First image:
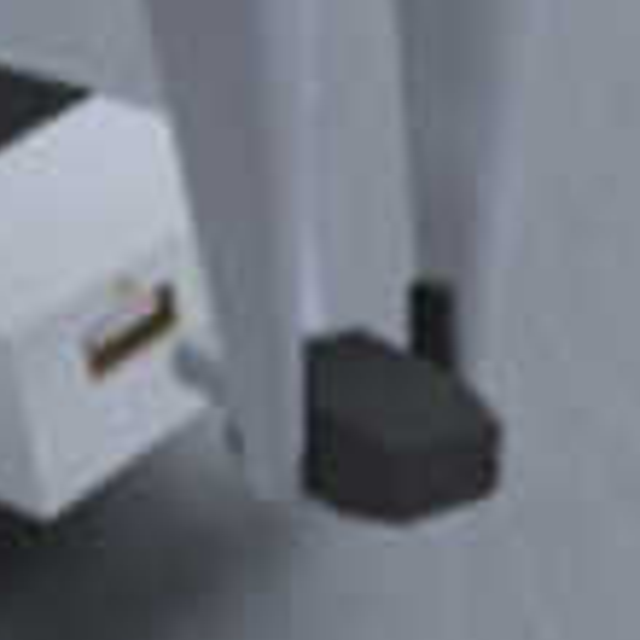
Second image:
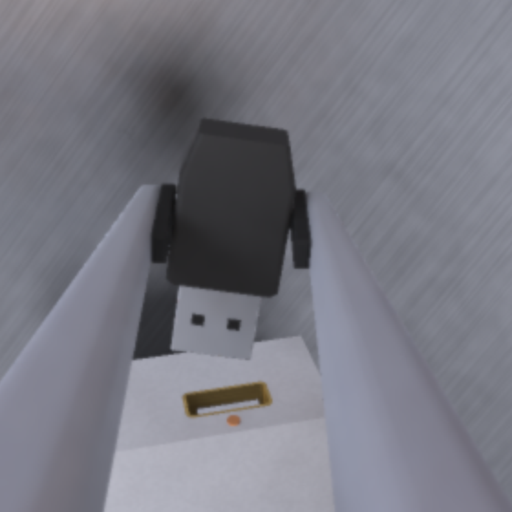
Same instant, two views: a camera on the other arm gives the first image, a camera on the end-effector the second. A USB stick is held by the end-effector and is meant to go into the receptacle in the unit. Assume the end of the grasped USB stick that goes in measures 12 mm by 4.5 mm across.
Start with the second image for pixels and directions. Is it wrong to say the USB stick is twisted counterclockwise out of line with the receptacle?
Yes

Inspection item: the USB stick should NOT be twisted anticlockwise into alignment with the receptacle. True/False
False

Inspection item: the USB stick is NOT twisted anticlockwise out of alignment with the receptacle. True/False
True

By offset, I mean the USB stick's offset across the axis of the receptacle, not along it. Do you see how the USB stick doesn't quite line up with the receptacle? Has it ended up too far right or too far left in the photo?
It's ended up too far left.

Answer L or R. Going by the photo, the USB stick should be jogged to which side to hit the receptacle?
R

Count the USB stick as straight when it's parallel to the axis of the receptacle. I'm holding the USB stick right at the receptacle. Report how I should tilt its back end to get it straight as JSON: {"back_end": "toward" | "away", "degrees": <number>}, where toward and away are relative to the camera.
{"back_end": "toward", "degrees": 2}

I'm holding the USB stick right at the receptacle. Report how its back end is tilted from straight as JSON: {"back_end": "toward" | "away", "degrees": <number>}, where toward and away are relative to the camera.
{"back_end": "away", "degrees": 2}

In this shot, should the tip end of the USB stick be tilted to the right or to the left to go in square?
It should be tilted to the right.
